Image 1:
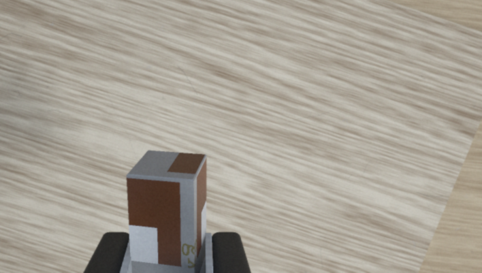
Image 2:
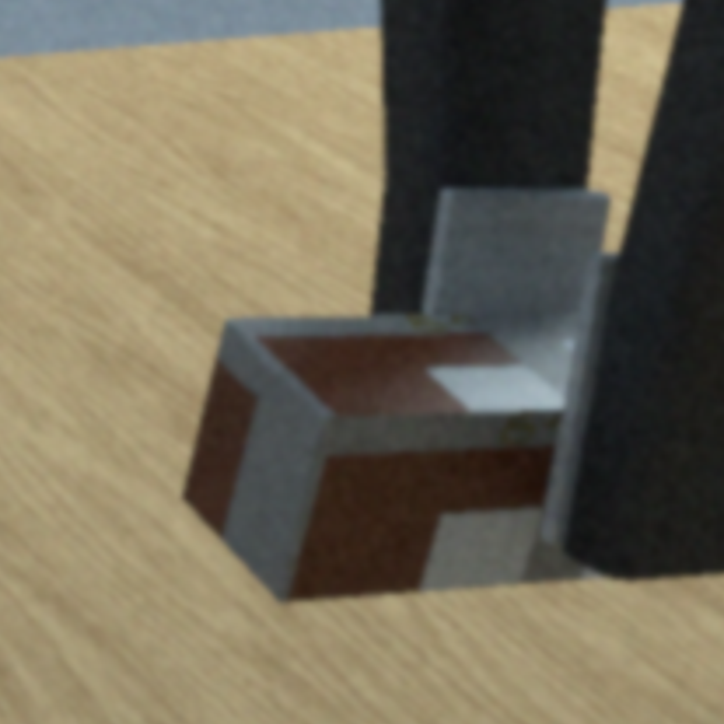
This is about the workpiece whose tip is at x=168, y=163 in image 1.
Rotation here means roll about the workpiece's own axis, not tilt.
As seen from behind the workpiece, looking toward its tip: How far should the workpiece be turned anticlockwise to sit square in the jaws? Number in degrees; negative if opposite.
-11.1
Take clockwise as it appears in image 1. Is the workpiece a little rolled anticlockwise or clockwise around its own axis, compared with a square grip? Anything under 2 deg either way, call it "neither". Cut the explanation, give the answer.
clockwise
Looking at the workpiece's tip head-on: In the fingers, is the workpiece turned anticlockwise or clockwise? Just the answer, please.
clockwise
